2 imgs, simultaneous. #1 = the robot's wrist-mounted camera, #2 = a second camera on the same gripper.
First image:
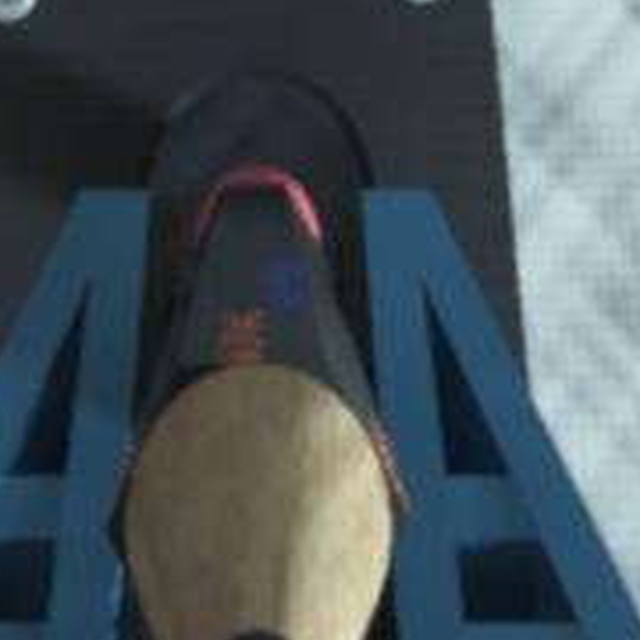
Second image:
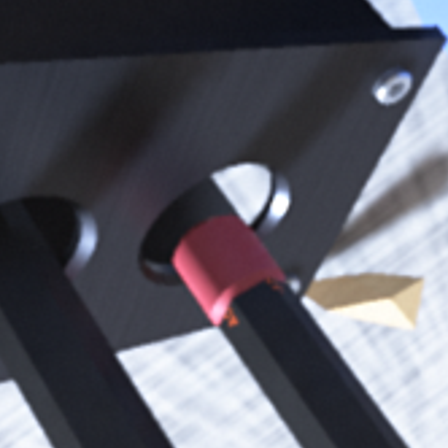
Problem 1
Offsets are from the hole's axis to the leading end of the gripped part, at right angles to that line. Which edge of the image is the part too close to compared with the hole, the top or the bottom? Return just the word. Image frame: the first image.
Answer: bottom

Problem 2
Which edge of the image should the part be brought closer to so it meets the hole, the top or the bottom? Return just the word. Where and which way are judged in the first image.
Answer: top

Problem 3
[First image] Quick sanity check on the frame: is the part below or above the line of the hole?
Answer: Below
